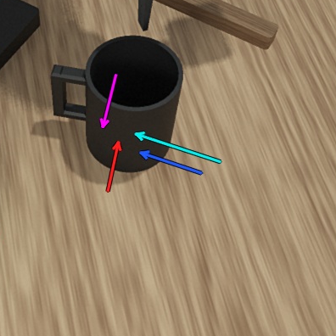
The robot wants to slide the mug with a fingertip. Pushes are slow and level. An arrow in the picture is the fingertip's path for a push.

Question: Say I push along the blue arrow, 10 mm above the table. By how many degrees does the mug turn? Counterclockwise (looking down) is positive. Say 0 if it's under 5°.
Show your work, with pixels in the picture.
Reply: The push goes from (201, 173) to (141, 152).
In the picture, it goes mostly left.
The center of mass is at (123, 109). Projected to the push's height, it's at (121, 128).
The push's line passes below the center of mass.
Pushing left, below the center of mass, turns it clockwise.
Answer: -12
